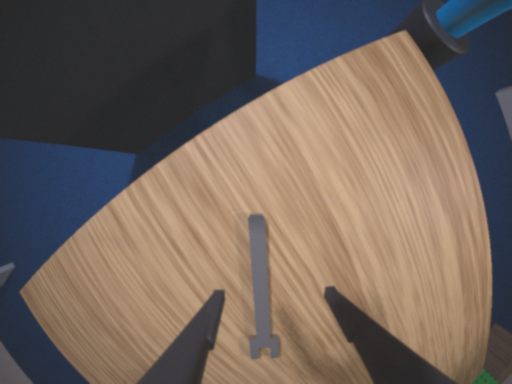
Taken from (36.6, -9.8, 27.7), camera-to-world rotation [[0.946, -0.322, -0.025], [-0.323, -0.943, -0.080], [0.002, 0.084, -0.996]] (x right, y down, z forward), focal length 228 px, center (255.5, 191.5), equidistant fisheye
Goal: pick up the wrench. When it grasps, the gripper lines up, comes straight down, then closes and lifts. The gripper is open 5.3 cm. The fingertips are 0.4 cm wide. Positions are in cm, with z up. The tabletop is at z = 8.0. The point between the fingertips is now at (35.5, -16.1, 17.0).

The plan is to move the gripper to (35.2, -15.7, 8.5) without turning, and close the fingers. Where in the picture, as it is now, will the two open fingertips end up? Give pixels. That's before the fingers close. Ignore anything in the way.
(232, 242) and (292, 241)

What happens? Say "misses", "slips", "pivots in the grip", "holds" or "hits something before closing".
holds
